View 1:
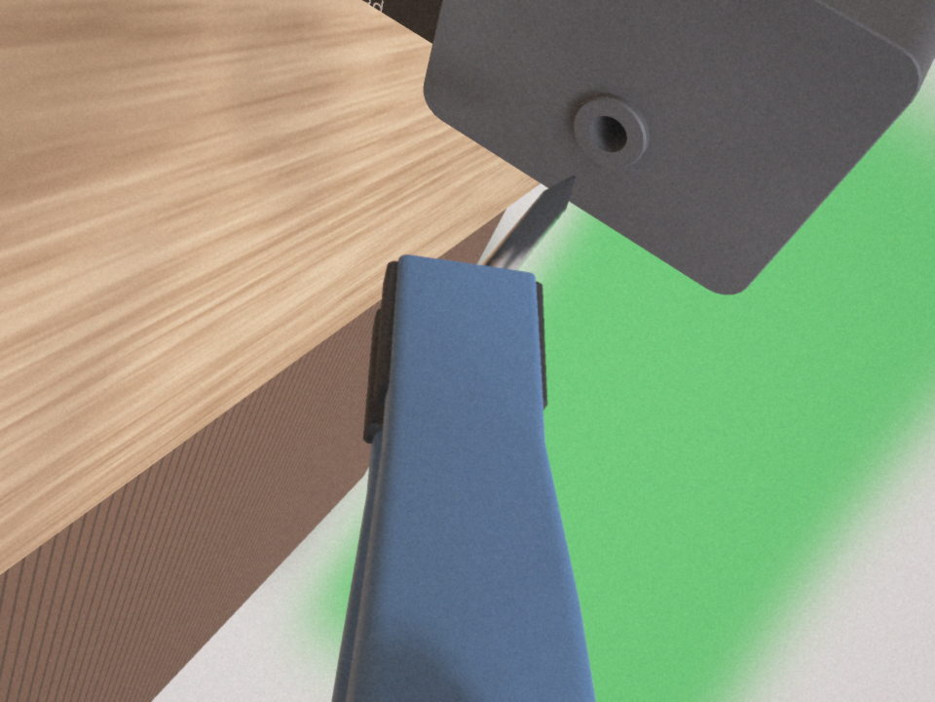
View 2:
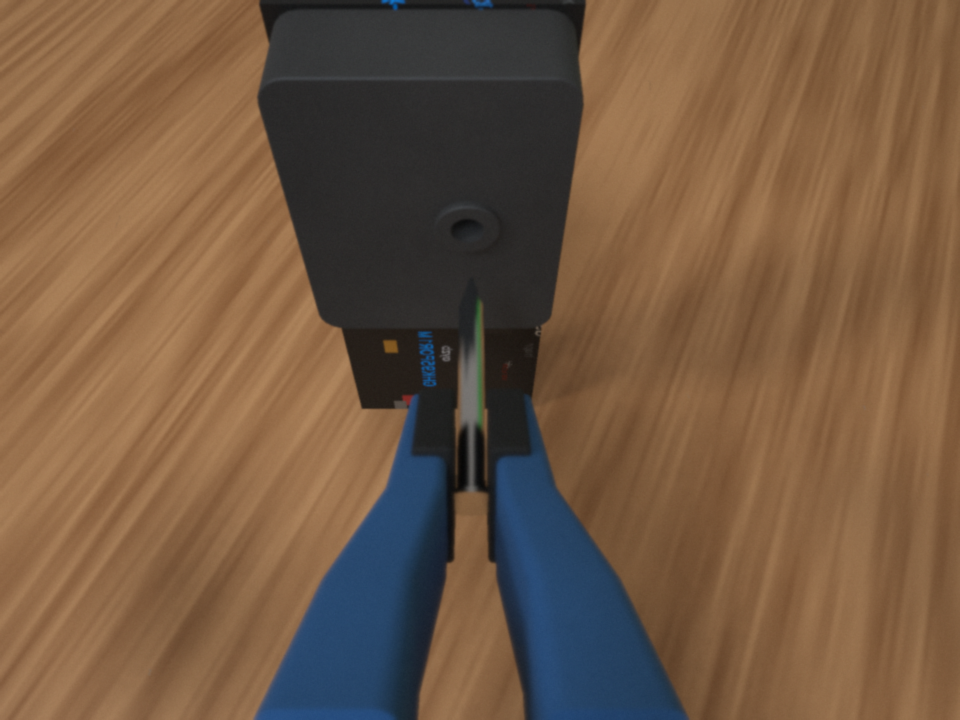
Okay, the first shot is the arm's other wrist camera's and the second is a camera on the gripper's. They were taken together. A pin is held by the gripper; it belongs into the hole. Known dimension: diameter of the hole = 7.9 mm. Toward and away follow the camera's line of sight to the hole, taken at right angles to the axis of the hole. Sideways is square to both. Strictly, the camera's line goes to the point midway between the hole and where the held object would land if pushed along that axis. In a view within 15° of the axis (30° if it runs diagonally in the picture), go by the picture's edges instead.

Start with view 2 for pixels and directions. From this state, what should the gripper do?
It's lined up and straight, so push it straight in.
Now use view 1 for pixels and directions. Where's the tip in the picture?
(573, 177)
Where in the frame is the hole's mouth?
(608, 134)
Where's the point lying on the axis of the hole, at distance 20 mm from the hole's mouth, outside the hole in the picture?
(559, 192)
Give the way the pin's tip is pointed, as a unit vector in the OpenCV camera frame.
[0.53, -0.66, 0.53]
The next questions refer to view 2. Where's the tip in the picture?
(471, 278)
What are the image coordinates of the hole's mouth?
(467, 230)
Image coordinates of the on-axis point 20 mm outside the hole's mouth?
(467, 301)
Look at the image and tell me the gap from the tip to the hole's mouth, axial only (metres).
0.0139 m
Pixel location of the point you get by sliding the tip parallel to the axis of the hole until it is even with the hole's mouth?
(471, 230)
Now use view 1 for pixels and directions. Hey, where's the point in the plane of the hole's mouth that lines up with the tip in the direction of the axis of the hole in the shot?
(606, 137)
